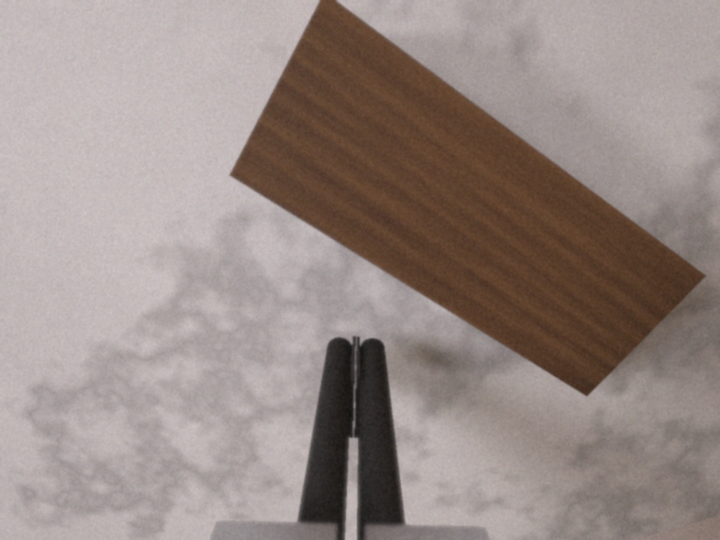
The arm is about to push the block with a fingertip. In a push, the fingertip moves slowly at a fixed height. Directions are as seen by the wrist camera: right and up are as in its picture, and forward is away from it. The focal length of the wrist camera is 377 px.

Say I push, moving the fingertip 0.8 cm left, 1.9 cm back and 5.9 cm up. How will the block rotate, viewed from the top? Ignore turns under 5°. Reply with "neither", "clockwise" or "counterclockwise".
clockwise

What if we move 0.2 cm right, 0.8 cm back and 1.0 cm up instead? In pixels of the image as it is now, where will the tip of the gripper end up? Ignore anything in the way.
(363, 337)
